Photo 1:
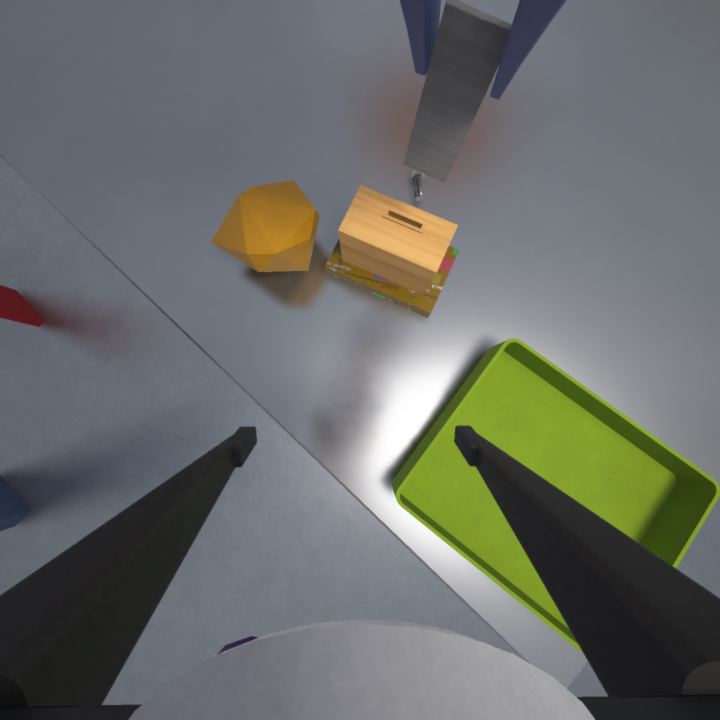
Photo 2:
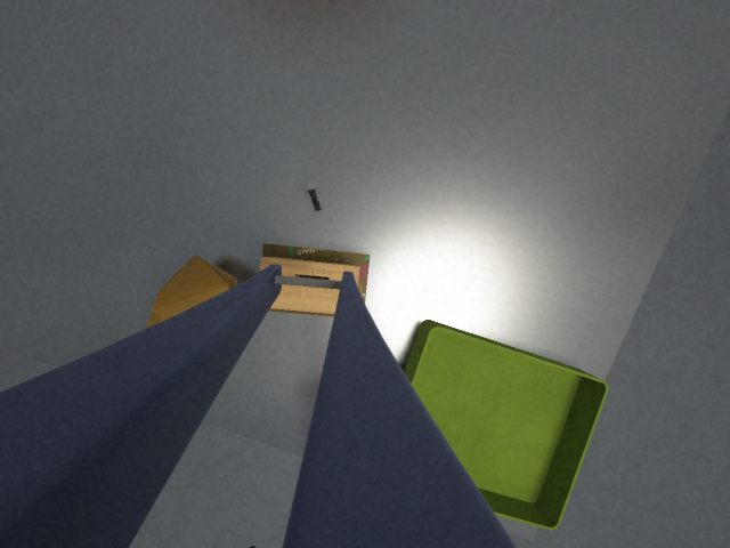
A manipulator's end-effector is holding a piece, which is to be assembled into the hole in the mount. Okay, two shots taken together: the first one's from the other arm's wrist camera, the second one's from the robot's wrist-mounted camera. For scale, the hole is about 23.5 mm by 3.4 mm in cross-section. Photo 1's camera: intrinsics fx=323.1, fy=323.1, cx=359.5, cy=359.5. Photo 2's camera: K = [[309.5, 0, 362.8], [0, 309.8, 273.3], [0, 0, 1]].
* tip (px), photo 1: x=424, y=171
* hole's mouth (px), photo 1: x=404, y=219
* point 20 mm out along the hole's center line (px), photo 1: x=409, y=199
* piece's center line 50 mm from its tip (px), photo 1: x=462, y=67
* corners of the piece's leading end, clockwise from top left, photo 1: x=405, y=160, x=446, y=178, x=444, y=183, x=403, y=164
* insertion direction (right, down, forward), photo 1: [0.01, 0.14, 0.99]
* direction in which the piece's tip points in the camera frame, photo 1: [-0.07, 0.18, 0.98]
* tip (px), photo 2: x=313, y=281
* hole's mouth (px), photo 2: x=311, y=278
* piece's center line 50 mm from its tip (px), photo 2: x=310, y=282
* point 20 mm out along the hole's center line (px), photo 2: x=308, y=280
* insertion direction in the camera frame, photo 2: [-0.07, -0.05, 1.00]
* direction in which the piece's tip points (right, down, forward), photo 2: [-0.14, 0.02, 0.99]
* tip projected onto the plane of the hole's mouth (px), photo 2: x=318, y=276
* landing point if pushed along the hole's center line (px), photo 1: x=412, y=219
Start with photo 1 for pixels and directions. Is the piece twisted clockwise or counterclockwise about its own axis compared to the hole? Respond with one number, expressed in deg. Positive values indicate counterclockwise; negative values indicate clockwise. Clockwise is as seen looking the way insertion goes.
0
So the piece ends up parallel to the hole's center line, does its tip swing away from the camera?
yes
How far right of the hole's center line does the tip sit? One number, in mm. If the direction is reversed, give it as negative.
4.8
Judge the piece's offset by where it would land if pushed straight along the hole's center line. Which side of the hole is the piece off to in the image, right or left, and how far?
Right, 4.8 mm
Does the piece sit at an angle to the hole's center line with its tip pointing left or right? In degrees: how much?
left, 4°
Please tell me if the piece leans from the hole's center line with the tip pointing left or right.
left
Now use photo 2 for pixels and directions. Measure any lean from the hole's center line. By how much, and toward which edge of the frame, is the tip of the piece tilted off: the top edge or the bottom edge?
4° toward the bottom edge
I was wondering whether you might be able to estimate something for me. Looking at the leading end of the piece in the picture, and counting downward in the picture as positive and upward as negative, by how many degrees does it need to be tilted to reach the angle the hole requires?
-4°
